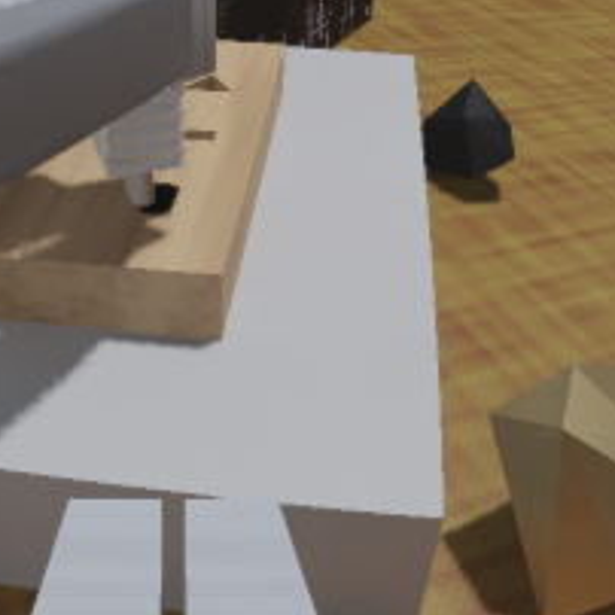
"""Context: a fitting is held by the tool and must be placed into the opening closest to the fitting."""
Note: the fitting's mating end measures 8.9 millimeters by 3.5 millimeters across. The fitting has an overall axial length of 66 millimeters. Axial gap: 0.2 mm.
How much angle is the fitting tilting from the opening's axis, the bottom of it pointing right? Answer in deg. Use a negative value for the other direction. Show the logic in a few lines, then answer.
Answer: Bottom at (139, 193)
10 mm back along its center line: (136, 136)
If it were straight, that would be at (136, 137)
The difference has a component of 0.3 px left
At about 6.44 px/mm, that's 0.3 / 6.44 = 0.0 mm
Its top leans asin(0.0 / 10) = 0° that way
Answer: 0
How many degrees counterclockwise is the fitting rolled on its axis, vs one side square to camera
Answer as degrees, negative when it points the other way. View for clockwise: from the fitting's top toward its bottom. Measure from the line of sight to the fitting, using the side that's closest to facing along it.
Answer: +11
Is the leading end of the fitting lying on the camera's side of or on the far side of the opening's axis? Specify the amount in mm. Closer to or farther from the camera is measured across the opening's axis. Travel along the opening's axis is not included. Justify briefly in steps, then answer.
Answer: Bottom at (139, 193), opening at (159, 198)
Gap along the axis ≈ 0.2 mm
Pushed straight in, it lands at (139, 194)
Its miss has a component of 4.0 px away from the camera
Scale that way ≈ 2.9 px/mm
Offset = 4.0 / 2.9 = 1.4 mm
Answer: Far side, 1.4 mm
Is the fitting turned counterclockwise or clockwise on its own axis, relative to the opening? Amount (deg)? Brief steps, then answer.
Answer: Across its bottom, its midline runs from (129, 195) to (149, 192)
Matched to the opening, that would run from (129, 193) to (149, 194)
So it's rolled about 25° counterclockwise
Answer: Counterclockwise, 25°
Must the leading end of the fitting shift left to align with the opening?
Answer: No
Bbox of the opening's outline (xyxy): [140, 183, 177, 213]
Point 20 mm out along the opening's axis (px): (155, 80)
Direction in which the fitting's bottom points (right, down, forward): [0.03, 0.83, 0.56]
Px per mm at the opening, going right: 6.3
